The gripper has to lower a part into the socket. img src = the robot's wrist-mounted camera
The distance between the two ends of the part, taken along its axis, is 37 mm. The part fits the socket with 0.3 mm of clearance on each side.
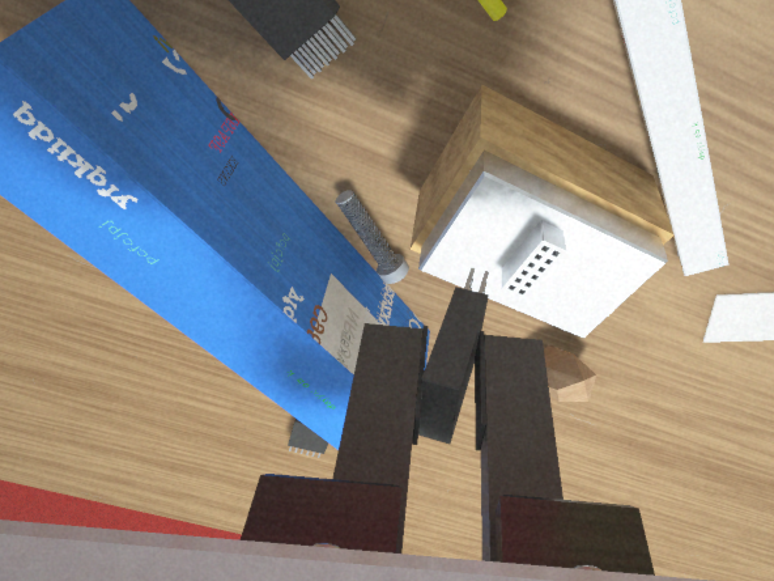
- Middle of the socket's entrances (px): x=533, y=271
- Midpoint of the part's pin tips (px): x=475, y=295
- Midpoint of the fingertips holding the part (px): x=451, y=341
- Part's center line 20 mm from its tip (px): x=456, y=353
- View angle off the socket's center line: 42.4 degrees
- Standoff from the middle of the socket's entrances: 19.7 mm
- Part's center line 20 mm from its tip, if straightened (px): x=473, y=355
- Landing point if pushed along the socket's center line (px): x=477, y=246

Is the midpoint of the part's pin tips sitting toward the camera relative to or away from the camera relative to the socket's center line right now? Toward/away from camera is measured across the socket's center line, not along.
Toward

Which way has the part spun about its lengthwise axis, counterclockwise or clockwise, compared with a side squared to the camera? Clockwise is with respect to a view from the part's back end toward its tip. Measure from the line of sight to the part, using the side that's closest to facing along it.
Counterclockwise

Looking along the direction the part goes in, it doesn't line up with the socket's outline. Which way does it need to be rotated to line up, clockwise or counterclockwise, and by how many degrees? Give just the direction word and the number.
clockwise 22.4

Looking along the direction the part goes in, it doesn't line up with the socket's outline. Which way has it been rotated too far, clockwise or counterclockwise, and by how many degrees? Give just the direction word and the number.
counterclockwise 22.4

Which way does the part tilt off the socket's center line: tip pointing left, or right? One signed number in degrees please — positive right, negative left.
11.7

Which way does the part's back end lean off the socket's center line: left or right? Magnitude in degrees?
11.7 degrees left
